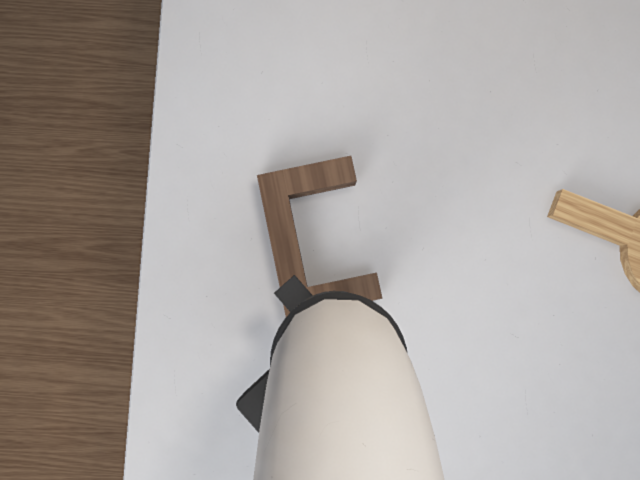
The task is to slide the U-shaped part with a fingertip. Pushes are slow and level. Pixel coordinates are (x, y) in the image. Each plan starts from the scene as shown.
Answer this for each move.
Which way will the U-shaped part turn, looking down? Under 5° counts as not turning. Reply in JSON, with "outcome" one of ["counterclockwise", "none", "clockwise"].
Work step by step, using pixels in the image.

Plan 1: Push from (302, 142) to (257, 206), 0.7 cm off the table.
Center of mass: (308, 239)
Looking along the push, its line passes 5.6 cm right of the center of mass.
Pushing on the right turns it counterclockwise.
Answer: {"outcome": "counterclockwise"}

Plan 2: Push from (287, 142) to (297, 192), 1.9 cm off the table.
Center of mass: (308, 239)
The line of the push goes through the center of mass.
That leaves almost no lever to turn it.
Answer: {"outcome": "none"}
